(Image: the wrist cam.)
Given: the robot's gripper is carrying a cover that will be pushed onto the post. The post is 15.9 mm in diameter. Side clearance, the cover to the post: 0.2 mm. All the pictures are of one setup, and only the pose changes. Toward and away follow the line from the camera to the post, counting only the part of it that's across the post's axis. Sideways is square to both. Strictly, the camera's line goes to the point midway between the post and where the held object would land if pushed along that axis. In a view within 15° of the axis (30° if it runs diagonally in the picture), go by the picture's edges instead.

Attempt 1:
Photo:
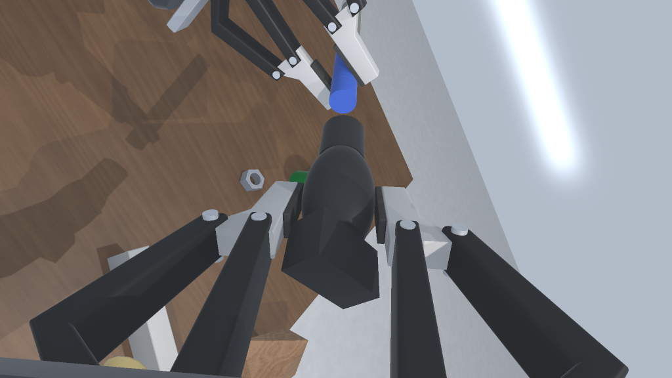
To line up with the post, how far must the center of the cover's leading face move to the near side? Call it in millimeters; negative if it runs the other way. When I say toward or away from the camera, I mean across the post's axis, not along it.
-0.3

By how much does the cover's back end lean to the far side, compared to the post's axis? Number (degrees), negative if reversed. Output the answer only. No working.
-6

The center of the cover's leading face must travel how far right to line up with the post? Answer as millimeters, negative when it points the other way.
-1.9
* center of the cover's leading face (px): [343, 133]

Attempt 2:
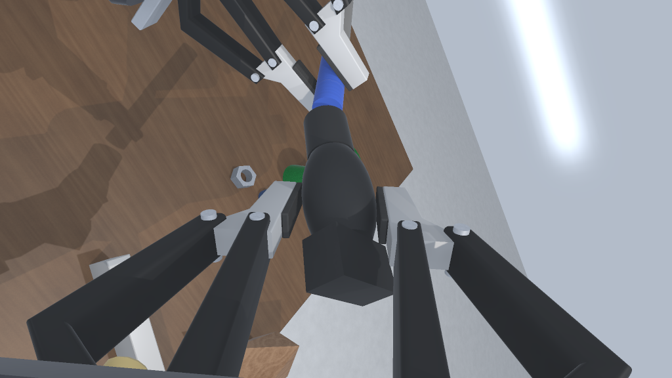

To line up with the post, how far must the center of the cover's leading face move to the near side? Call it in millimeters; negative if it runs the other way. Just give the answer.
-0.2

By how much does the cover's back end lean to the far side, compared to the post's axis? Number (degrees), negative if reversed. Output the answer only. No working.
-2

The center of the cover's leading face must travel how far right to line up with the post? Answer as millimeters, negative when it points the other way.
0.0
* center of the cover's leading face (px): [325, 122]

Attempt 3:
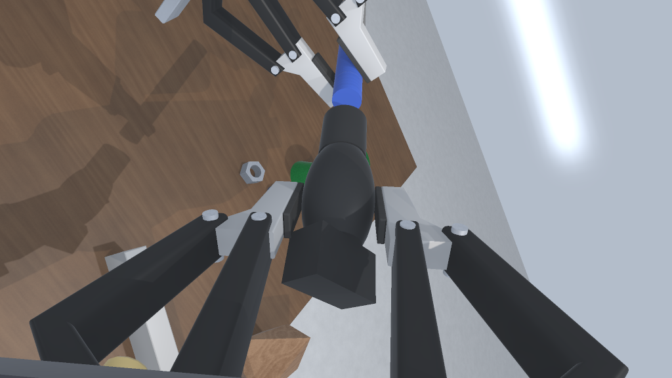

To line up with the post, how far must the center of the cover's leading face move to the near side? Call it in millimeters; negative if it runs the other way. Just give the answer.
0.0

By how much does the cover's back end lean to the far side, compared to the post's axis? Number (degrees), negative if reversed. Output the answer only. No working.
0

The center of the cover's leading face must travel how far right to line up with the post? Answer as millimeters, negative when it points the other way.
0.0
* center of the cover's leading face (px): [345, 122]

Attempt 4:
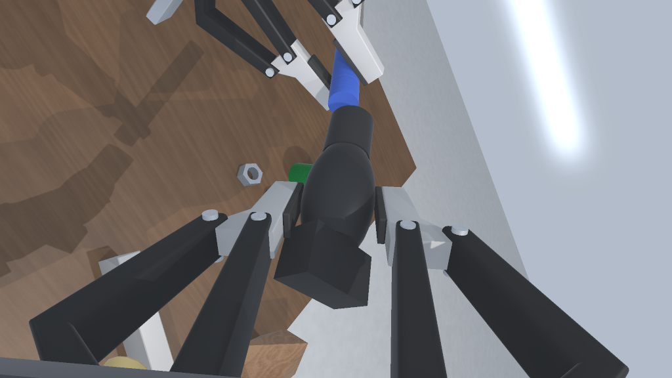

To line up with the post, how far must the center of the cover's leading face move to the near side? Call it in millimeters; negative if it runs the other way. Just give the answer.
+1.6

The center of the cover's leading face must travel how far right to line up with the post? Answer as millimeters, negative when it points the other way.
-5.1
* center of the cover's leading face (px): [351, 122]

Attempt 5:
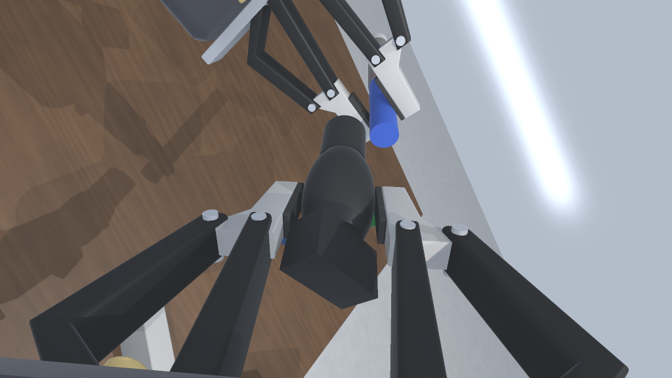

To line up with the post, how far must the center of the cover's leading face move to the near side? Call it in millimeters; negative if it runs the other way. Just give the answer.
-6.8

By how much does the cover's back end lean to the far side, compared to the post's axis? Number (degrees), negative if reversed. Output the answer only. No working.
0

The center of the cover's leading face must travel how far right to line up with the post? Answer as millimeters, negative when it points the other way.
+20.9
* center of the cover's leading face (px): [344, 133]

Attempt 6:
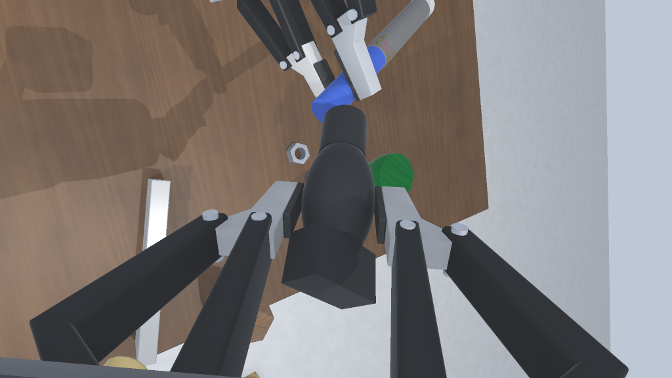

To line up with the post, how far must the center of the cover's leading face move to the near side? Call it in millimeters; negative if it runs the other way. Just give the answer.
-11.9

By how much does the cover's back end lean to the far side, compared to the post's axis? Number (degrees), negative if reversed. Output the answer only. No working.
-15

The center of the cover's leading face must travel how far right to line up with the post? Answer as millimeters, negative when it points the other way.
-11.5
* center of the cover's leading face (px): [345, 122]

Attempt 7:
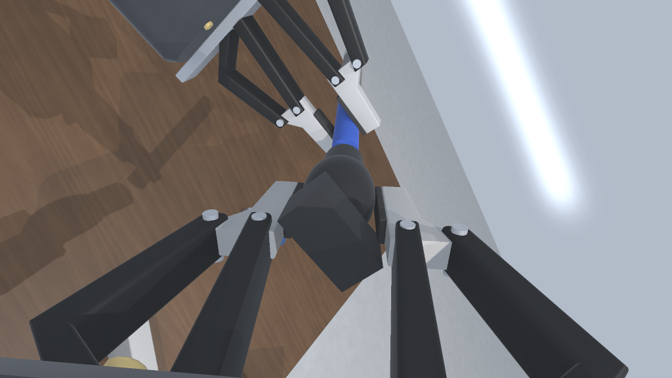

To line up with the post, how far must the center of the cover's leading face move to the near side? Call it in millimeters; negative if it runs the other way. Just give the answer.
-1.6

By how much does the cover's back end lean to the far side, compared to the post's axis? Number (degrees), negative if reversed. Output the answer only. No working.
-23

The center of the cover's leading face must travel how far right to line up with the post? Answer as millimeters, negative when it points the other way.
+0.1
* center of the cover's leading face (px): [343, 163]
